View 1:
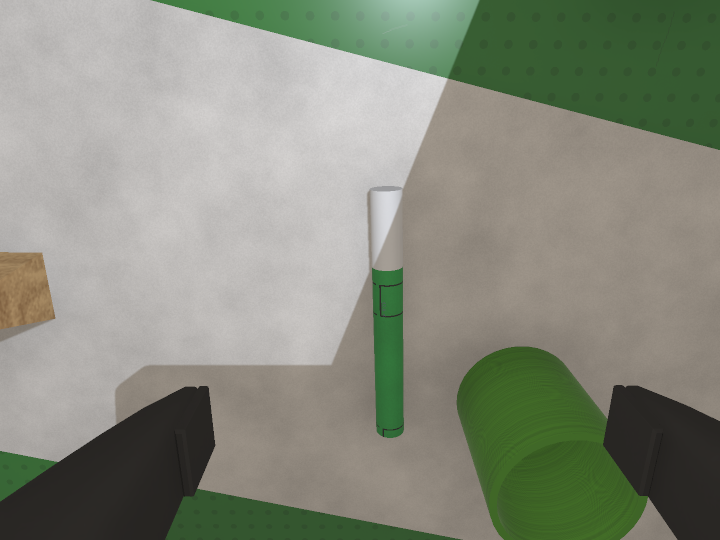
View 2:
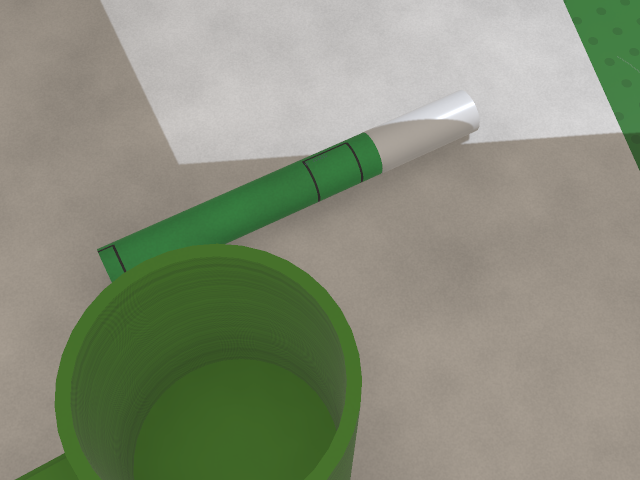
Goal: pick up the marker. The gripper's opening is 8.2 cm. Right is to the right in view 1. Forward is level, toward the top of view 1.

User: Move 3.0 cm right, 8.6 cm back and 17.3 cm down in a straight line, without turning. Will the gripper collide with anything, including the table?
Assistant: Yes.
